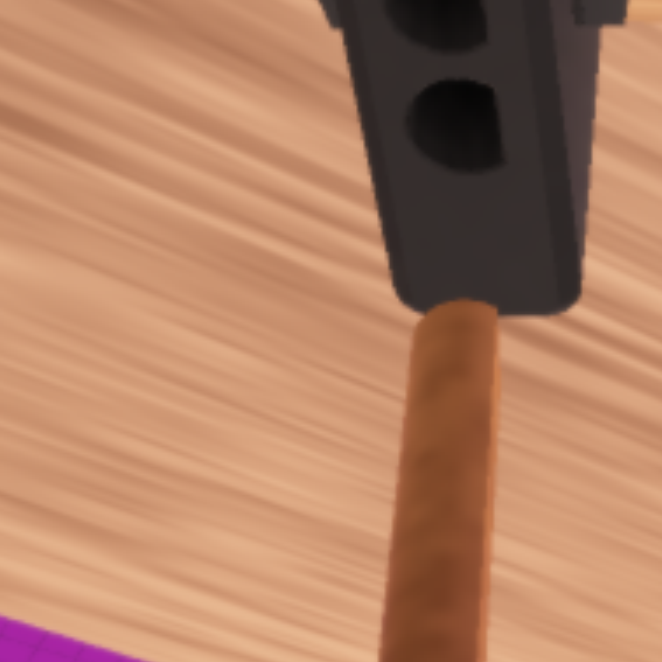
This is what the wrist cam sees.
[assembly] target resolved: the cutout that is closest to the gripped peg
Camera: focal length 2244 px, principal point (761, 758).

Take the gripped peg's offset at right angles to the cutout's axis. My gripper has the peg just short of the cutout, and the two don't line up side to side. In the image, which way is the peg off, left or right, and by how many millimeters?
Right, 2 mm

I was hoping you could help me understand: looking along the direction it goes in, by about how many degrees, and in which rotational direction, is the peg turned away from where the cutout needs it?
4° clockwise

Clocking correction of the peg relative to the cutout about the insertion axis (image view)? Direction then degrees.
CCW 4 deg

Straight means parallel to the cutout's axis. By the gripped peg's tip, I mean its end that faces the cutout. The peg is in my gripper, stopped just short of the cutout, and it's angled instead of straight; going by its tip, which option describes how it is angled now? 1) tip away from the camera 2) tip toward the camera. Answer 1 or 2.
1

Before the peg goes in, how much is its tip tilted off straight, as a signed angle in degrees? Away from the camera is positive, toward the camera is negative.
+11°

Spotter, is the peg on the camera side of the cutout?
Yes
